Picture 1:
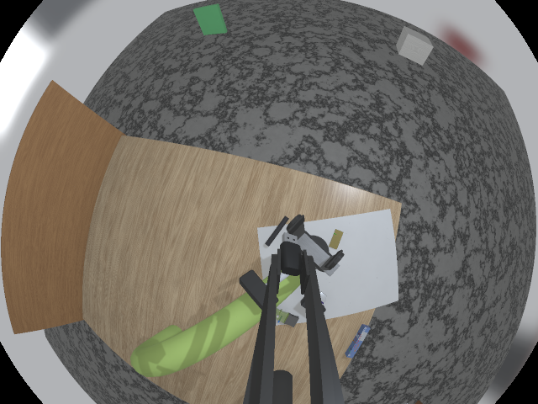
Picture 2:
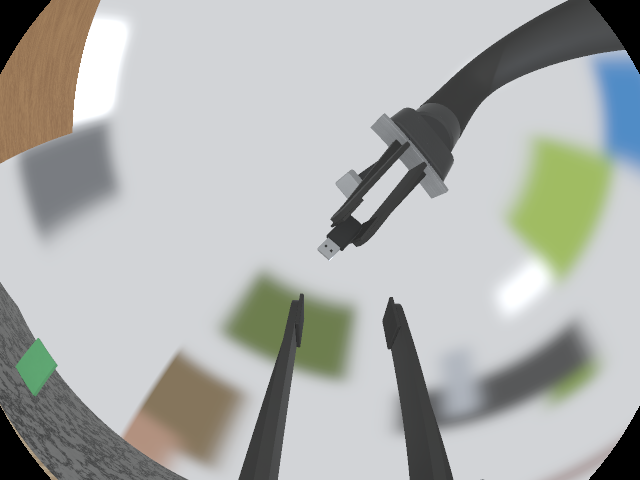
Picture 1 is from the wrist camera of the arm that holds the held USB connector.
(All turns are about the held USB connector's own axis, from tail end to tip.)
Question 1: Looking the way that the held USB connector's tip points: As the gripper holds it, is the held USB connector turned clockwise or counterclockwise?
clockwise
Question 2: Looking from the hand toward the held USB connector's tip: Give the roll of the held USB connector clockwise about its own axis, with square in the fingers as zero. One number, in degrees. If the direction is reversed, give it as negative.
21.9
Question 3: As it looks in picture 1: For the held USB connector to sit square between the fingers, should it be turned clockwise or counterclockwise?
counterclockwise
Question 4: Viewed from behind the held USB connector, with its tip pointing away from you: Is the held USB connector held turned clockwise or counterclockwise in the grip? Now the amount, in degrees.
clockwise, 21.9°
